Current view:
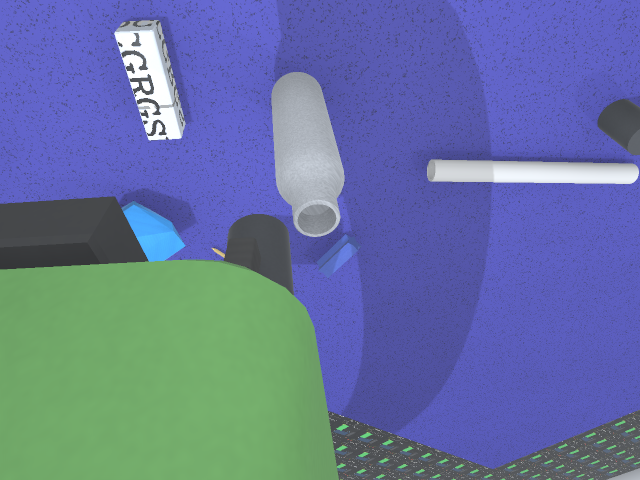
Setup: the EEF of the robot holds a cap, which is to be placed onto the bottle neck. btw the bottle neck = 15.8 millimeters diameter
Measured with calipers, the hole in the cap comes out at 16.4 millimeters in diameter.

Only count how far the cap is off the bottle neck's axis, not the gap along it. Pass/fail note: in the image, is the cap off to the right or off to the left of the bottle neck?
Off to the left
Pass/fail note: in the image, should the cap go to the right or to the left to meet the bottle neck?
To the right
